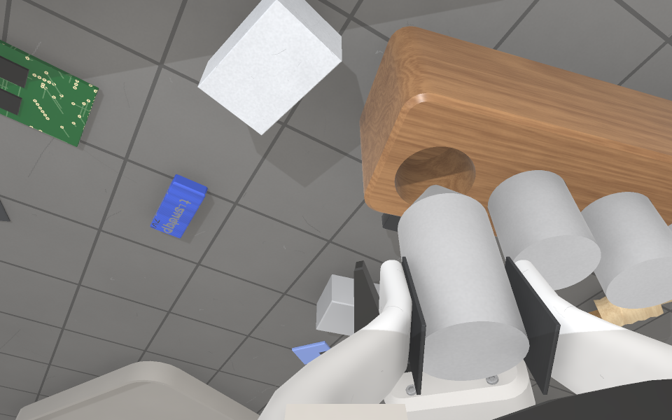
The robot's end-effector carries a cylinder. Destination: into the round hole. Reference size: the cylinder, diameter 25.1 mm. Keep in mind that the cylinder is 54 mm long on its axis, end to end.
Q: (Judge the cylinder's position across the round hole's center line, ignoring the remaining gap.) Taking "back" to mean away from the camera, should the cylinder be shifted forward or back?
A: back

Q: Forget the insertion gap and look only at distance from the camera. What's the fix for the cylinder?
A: Move it away from the camera.

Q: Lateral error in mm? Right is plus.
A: -0.9 mm

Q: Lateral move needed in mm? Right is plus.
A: 0.9 mm

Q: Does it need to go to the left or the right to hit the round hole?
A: right
